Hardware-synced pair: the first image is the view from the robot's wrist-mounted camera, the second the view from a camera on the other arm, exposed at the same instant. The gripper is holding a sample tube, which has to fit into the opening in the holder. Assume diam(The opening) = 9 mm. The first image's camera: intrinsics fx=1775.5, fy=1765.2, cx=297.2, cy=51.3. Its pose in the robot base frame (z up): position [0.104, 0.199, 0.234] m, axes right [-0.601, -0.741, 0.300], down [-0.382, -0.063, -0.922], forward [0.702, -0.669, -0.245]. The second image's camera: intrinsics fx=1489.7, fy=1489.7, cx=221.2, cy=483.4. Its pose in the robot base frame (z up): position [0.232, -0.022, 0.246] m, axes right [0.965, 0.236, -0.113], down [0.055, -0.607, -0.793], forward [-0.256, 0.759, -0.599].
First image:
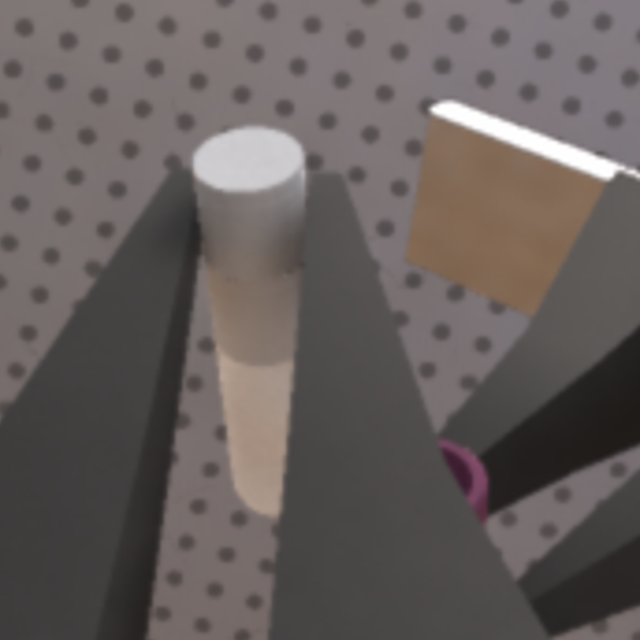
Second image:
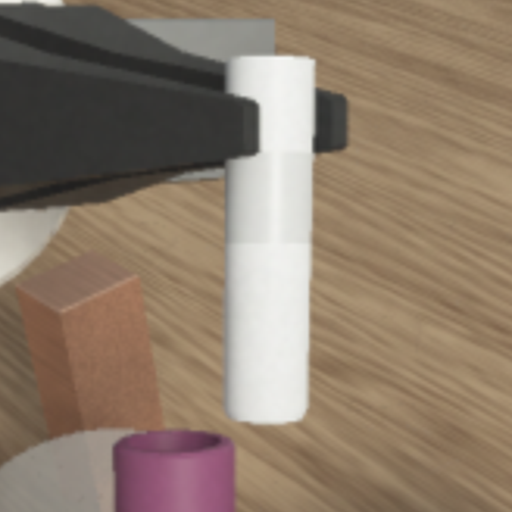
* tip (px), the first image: (282, 483)
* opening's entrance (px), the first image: (420, 478)
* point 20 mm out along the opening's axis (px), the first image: (422, 295)
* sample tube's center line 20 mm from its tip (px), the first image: (263, 304)
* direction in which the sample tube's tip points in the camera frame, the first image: [0.07, 0.85, 0.52]
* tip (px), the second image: (264, 417)
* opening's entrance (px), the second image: (173, 441)
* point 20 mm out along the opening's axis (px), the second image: (170, 227)
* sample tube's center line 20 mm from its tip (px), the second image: (268, 213)
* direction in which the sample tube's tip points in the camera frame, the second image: [-0.01, 0.98, 0.19]
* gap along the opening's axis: 0.7 mm
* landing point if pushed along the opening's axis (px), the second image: (264, 423)
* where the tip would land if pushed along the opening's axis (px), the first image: (283, 489)

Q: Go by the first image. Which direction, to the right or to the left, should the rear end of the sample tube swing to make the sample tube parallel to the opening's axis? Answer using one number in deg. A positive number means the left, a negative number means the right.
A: -3

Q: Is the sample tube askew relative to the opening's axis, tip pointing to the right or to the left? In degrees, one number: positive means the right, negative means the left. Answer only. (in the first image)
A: +3

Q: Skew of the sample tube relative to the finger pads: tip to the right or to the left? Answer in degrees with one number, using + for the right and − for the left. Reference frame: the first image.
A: +5

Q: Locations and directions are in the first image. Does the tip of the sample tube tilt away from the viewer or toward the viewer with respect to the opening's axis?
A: away

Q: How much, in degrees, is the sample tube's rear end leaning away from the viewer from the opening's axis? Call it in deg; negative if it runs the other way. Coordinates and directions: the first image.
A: -2

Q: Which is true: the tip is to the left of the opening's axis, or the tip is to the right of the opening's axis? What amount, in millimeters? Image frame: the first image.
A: 11.9 mm left

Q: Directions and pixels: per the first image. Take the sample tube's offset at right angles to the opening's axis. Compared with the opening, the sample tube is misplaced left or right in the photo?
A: Left

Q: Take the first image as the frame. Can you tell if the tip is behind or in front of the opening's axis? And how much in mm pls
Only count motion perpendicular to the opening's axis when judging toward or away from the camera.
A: 1.1 mm in front

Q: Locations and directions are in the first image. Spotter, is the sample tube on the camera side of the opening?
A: Yes

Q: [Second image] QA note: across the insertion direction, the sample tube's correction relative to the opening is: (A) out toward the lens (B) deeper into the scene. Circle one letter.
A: A

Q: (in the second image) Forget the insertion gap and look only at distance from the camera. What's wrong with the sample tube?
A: Too far from the camera.
